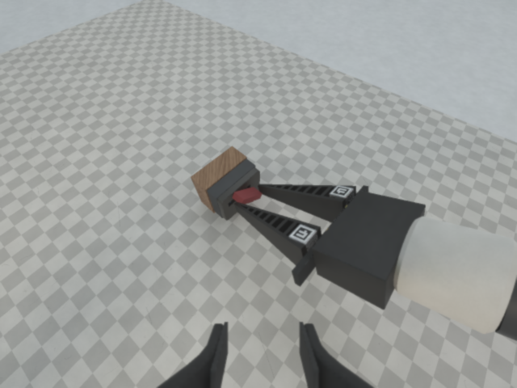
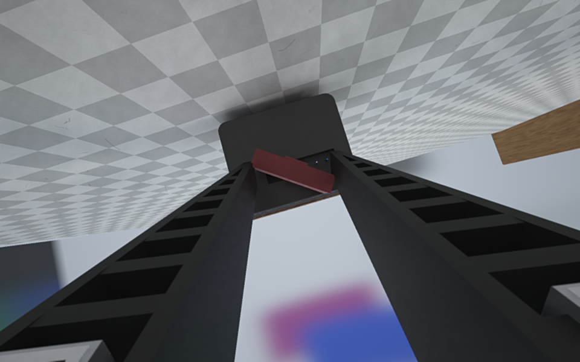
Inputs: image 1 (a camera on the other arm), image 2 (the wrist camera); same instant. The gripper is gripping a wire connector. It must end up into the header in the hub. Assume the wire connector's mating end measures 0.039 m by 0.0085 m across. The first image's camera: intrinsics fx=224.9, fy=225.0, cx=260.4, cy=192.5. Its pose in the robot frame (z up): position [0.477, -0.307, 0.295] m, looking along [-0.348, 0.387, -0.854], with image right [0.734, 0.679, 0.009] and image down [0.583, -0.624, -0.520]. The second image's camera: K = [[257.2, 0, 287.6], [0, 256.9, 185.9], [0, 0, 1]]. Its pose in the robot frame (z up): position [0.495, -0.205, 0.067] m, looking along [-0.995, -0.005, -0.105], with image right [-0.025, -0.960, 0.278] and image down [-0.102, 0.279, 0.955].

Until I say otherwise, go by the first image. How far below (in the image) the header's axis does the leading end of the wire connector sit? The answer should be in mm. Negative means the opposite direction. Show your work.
Leading end at [243, 191], header at [239, 195]
Gap along the axis ≈ 0.9 mm
Pushed straight in, it lands at [242, 191]
Its miss has a component of 5.0 px toward the top of the picture
Scale that way ≈ 0.77 px/mm
Offset = 5.0 / 0.77 = 6.5 mm
Answer: -6.5

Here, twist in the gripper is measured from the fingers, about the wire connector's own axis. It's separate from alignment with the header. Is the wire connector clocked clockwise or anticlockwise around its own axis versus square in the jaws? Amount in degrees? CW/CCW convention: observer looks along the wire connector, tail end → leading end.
26 degrees clockwise

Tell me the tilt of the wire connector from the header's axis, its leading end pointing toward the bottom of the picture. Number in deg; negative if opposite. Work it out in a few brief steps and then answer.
Leading end at [243, 191]
10 mm back along its center line: [248, 196]
If it were straight, that would be at [248, 196]
The difference has a component of 0.1 px toward the top of the picture
At about 0.78 px/mm, that's 0.1 / 0.78 = 0.1 mm
Its tail end leans asin(0.1 / 10) = 1° that way, so its leading end points toward the bottom of the picture
Answer: 1

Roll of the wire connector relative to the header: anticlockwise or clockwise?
clockwise
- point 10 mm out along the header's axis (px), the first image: [245, 200]
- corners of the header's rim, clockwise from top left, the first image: [228, 203], [250, 184], [250, 188], [228, 207]
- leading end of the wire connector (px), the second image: [292, 174]
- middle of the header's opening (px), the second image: [301, 166]
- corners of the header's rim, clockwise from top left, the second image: [263, 168], [333, 148], [338, 164], [268, 184]
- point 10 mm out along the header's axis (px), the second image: [301, 162]
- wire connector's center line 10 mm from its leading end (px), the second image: [292, 172]
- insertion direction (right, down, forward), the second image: [0.02, 0.10, 0.99]
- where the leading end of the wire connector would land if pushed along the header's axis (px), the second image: [292, 174]

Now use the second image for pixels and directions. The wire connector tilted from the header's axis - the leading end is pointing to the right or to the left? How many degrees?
1 degree left
